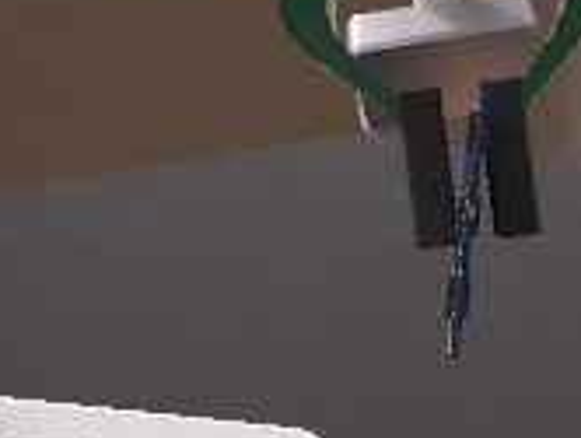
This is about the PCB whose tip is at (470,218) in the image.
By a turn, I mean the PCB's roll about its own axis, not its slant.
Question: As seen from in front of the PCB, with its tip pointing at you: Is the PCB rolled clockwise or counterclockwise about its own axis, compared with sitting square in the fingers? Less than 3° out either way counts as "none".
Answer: clockwise
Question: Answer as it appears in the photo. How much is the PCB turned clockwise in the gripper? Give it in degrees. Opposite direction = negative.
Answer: 15
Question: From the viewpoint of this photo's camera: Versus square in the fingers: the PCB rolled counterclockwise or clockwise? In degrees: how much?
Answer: clockwise, 15°
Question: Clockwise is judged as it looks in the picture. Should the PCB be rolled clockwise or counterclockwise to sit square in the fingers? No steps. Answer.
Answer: counterclockwise
